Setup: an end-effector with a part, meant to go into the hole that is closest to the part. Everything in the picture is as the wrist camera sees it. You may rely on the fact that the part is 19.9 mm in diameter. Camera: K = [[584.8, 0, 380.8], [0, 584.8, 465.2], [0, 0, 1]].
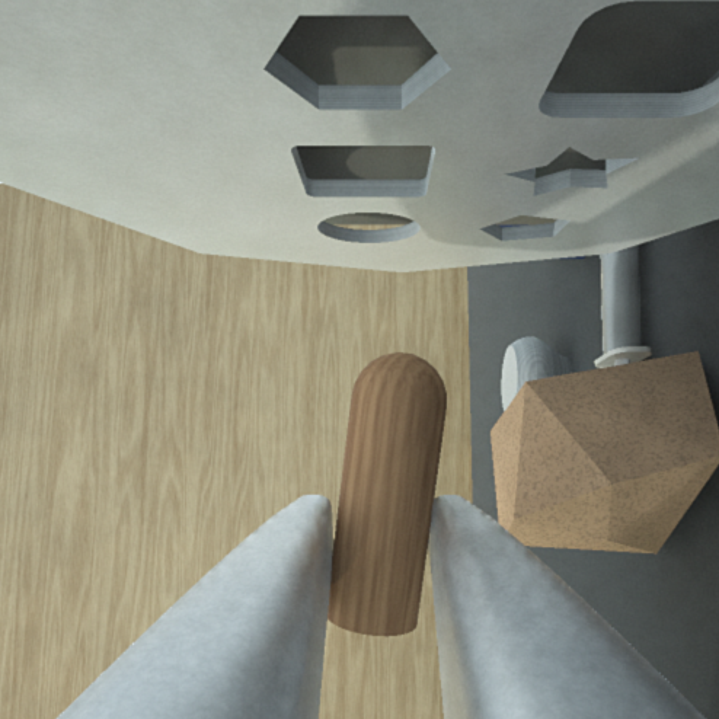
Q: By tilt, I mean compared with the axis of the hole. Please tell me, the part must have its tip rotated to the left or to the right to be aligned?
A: To the left.
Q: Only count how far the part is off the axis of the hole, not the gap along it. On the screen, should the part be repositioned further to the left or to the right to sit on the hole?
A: It should be repositioned further to the left.
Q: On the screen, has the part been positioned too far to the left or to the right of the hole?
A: It has been positioned too far to the right.
